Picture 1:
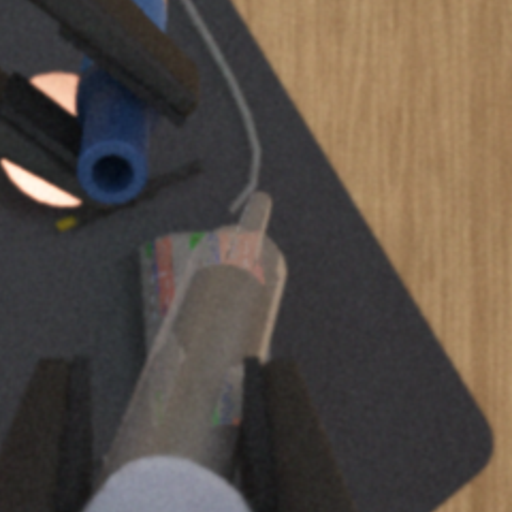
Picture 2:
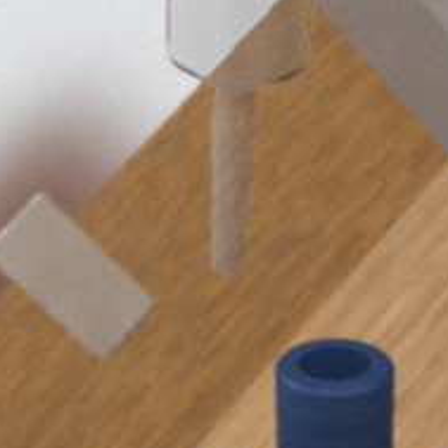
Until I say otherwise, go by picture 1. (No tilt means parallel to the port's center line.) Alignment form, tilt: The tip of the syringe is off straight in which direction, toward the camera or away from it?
The tip is off straight by 3.1° away from the camera.
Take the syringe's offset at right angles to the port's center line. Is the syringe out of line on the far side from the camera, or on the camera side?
On the far side from the camera, 5.1 mm.
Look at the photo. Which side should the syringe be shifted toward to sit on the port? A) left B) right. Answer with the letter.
A
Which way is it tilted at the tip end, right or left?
right
